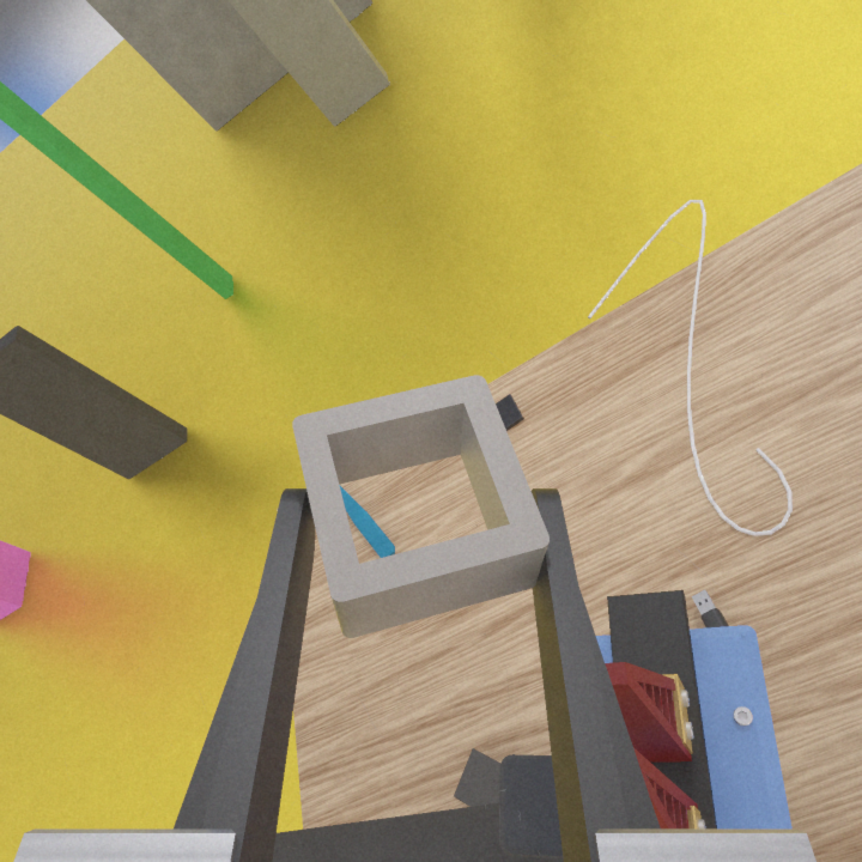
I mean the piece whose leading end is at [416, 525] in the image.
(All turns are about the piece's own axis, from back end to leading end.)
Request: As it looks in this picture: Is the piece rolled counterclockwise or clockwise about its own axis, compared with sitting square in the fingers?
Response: Counterclockwise
